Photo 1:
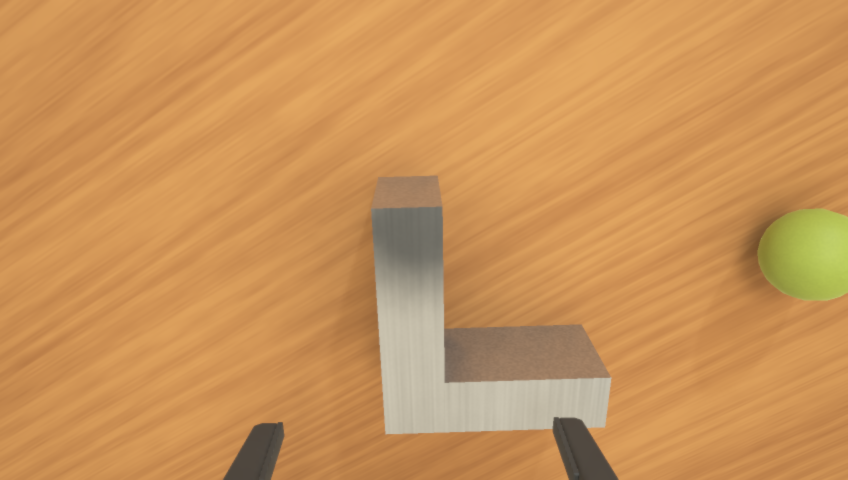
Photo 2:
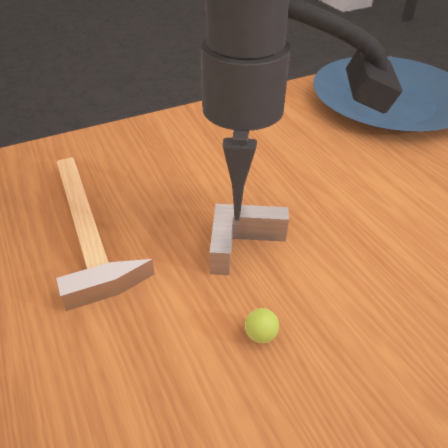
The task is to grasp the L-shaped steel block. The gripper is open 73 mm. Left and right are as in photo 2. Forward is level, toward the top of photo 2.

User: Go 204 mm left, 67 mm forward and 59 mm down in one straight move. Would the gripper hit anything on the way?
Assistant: Yes.
